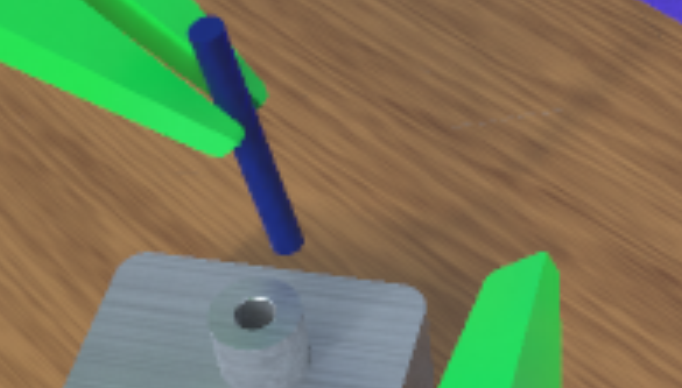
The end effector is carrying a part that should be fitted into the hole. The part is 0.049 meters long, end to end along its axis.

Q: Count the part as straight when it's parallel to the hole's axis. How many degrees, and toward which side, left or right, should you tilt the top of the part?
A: 7 degrees, right

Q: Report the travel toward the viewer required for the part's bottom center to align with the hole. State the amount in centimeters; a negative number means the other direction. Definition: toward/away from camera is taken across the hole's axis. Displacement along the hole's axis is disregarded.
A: 1.16

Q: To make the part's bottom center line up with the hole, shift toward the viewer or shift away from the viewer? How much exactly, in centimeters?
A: 1.16 cm toward
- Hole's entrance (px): [254, 312]
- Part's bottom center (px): [288, 242]
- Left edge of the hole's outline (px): [234, 317]
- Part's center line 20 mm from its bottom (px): [256, 162]
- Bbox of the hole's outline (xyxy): [234, 297, 274, 329]
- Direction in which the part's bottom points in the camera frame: [0.08, 0.59, 0.80]
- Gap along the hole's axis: 0.22 cm
